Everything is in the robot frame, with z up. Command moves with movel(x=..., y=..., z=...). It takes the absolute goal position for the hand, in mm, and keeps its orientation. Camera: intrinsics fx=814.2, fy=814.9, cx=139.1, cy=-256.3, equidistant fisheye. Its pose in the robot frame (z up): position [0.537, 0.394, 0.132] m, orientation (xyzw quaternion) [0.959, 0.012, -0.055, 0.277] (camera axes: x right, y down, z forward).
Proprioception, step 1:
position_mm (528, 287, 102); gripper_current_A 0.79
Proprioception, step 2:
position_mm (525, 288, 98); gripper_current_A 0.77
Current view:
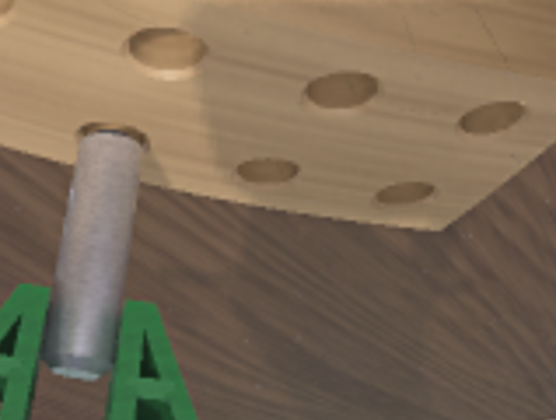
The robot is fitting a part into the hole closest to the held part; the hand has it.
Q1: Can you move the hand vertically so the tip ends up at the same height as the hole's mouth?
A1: movel(x=525, y=288, z=98)
